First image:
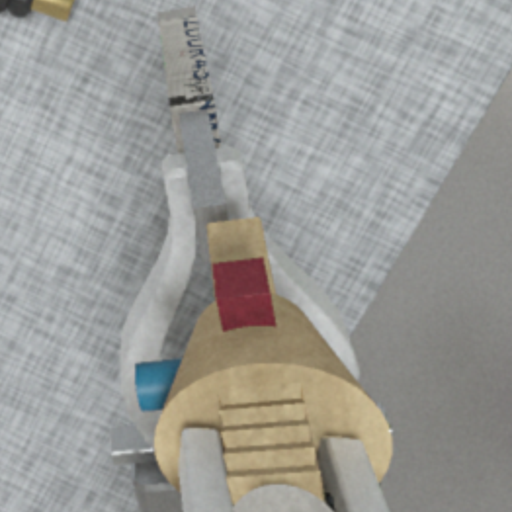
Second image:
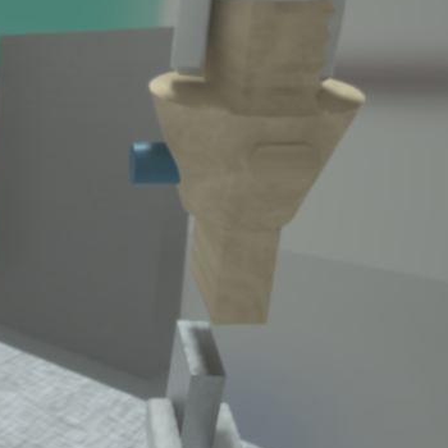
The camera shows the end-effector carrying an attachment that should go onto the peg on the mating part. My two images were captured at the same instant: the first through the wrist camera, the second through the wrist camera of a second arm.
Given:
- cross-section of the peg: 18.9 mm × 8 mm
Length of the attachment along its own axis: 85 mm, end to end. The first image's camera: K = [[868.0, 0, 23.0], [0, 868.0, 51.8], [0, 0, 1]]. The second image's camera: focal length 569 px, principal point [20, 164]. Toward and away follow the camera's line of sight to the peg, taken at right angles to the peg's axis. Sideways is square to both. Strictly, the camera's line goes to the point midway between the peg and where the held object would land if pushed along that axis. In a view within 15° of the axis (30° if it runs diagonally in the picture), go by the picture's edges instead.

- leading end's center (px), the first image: [240, 258]
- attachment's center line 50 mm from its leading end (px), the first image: [269, 443]

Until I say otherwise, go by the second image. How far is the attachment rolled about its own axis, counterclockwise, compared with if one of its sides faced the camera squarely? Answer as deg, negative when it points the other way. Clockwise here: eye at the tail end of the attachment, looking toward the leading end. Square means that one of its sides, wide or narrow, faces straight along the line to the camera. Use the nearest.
+20
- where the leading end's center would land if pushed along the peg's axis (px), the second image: [217, 336]
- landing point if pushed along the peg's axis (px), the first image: [232, 220]

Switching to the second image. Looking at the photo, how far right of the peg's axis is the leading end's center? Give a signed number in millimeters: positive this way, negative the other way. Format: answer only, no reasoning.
+3

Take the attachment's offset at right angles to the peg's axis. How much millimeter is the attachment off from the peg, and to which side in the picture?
3 mm to the right
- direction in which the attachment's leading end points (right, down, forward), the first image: [0.11, -0.46, 0.88]
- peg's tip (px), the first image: [214, 235]

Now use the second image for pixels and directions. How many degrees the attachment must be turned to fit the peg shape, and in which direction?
2° clockwise

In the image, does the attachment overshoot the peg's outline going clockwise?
No.
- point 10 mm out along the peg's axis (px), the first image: [219, 264]

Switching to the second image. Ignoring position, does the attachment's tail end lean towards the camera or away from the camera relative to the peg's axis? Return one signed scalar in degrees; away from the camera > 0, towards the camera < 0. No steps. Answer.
+3
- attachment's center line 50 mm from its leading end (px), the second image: [249, 94]
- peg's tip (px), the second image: [200, 346]

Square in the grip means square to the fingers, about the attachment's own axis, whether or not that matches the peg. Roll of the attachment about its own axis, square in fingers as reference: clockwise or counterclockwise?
counterclockwise

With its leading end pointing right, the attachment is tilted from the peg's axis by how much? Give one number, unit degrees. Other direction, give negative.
+3

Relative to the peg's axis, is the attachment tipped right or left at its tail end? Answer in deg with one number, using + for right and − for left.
-3
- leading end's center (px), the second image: [224, 295]

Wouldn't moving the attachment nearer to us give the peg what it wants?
Yes
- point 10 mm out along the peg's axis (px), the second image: [205, 314]
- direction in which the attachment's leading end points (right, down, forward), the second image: [0.03, 0.93, 0.37]

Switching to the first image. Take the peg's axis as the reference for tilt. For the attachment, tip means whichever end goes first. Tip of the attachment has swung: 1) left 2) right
2

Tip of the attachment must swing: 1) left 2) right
1

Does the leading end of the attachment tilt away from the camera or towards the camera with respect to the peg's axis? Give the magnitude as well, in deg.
away, 4°
